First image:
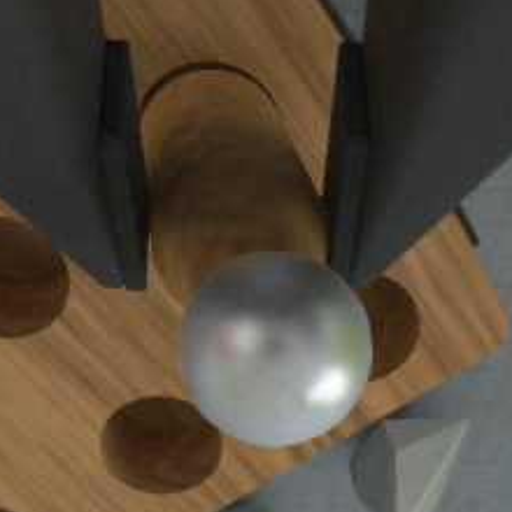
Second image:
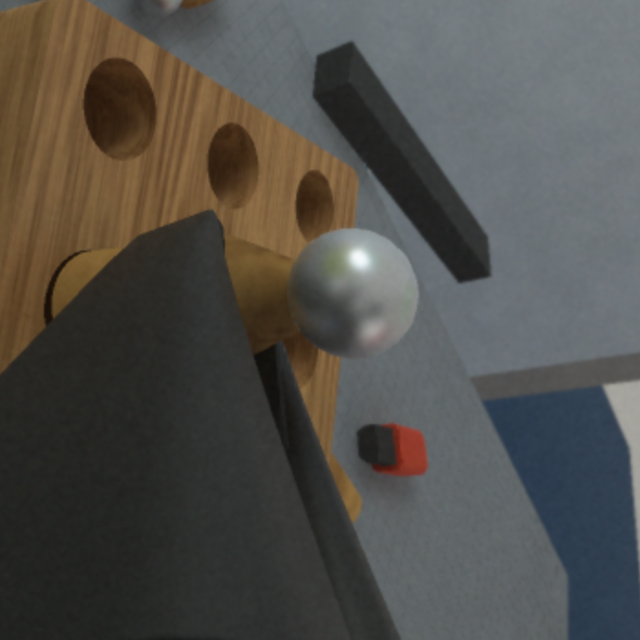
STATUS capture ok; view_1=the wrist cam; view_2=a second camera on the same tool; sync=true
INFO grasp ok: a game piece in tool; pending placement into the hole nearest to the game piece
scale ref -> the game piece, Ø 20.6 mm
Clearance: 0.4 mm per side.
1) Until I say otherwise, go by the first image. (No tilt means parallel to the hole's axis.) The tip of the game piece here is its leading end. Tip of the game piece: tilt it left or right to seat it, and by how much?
Right by 7°
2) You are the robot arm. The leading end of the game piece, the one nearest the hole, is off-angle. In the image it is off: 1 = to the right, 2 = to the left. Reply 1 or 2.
2
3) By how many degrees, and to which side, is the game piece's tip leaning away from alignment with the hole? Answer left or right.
7 degrees, left
